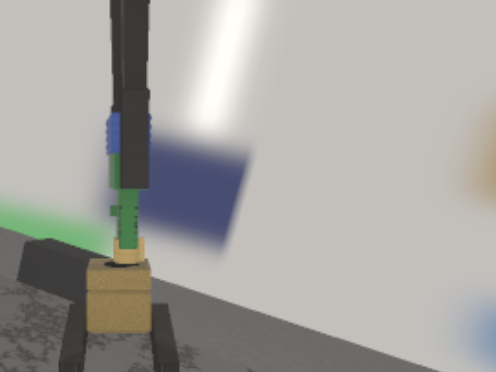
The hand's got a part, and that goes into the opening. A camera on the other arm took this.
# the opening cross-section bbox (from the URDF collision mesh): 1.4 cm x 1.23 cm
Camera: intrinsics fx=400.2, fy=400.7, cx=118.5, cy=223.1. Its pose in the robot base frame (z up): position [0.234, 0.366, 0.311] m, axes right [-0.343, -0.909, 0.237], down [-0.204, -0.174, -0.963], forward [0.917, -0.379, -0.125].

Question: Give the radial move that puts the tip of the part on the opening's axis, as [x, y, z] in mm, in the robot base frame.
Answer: [-0.3, 3.4, -0.8]
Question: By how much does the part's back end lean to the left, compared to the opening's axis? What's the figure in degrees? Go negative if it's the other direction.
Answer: 0
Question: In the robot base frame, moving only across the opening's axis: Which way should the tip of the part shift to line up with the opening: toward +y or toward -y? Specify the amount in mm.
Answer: +y, 3.4 mm
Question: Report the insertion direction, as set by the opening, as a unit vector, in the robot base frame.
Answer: [-0.08, -0.22, -0.97]
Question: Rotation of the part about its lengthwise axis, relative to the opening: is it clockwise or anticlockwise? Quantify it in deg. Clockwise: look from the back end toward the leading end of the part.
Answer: Unclear from this view: probably between 3 degrees clockwise and 25 degrees anticlockwise. A closer look or another angle would help.
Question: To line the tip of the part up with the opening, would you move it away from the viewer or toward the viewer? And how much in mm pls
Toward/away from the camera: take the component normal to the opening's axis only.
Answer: Unclear from this view: somewhere between 10.0 mm toward and 4.0 mm away. A closer look or another angle would help.
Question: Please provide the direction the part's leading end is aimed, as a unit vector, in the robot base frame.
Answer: [-0.08, -0.22, -0.97]
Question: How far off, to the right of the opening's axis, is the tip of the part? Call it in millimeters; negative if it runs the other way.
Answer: 3.2
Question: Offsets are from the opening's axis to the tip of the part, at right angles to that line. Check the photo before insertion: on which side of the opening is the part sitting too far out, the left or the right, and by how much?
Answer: The right, 3.2 mm
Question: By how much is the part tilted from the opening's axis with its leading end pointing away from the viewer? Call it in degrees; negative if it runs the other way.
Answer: 0
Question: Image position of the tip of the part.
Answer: (126, 261)
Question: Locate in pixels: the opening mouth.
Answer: (118, 264)
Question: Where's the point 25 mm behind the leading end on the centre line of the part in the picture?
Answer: (126, 199)
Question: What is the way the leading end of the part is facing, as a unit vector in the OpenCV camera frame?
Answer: [0.00, 0.99, 0.13]
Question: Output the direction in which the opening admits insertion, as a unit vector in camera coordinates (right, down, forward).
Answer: [0.00, 0.99, 0.13]
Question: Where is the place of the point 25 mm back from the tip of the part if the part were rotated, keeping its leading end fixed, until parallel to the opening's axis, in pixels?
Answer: (126, 199)
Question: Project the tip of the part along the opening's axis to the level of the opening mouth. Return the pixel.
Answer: (126, 263)
